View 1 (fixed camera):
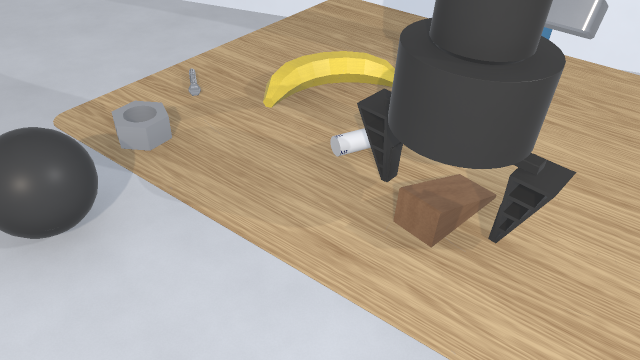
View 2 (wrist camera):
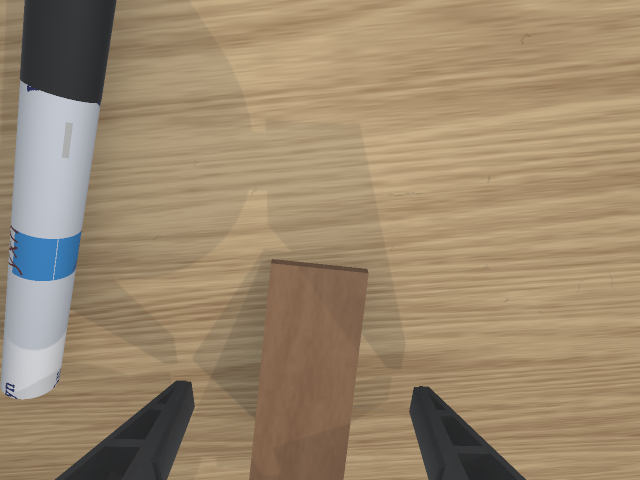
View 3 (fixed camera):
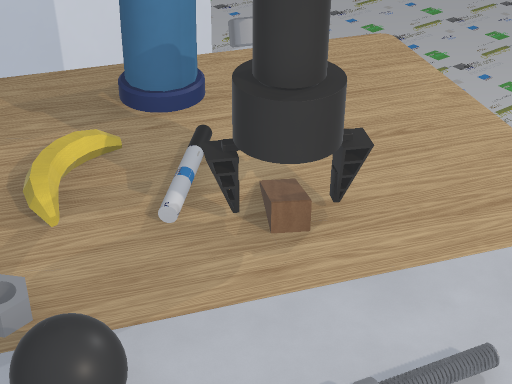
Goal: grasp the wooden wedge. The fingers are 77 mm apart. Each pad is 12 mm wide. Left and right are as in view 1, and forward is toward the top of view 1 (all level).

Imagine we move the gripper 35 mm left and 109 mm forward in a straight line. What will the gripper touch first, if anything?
The wooden wedge
